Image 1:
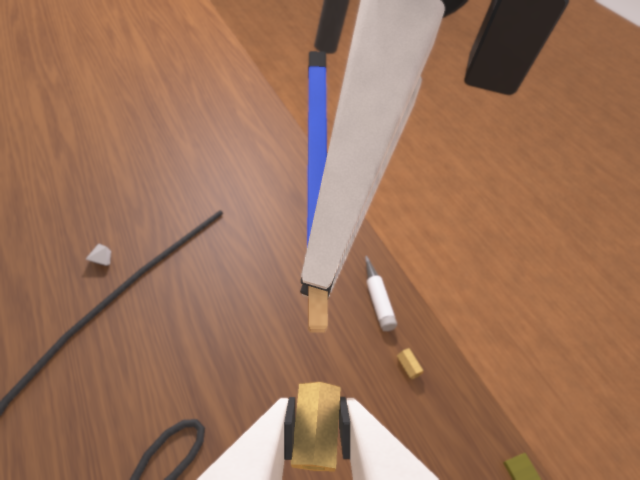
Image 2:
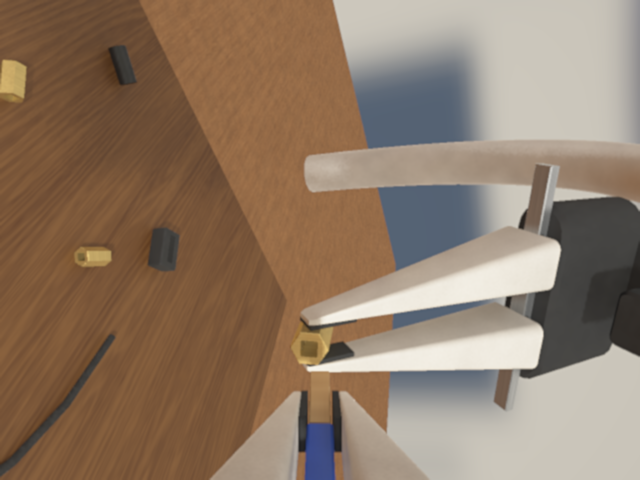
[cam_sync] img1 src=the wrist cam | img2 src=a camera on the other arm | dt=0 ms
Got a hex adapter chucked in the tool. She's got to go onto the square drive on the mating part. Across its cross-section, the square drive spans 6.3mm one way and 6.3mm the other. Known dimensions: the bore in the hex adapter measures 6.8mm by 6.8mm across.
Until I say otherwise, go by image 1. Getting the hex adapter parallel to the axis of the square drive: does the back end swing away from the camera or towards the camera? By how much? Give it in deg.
away, 6.7 degrees

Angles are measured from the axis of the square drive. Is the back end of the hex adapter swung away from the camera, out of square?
No

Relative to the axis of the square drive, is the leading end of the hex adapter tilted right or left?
right

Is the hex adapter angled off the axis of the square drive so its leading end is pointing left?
no

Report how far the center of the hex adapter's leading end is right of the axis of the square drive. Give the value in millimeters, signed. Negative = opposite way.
0.6

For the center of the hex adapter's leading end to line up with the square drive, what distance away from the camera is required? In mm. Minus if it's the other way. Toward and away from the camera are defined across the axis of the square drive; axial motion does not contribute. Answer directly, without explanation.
-4.3
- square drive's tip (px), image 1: [317, 330]
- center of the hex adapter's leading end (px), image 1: [319, 388]
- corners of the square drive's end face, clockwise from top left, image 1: [309, 328], [326, 328], [325, 332], [309, 332]
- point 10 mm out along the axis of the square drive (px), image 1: [317, 361]
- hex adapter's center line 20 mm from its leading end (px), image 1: [314, 456]
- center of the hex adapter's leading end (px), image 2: [308, 349]
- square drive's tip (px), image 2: [319, 377]
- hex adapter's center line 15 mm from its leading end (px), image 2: [313, 333]
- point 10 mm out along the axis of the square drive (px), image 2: [319, 361]
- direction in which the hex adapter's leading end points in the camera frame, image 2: [-0.11, 0.20, -0.97]
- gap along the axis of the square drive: 17.5 mm
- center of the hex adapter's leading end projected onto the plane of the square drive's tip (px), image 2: [307, 375]
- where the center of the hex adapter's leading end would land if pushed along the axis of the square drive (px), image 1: [319, 334]
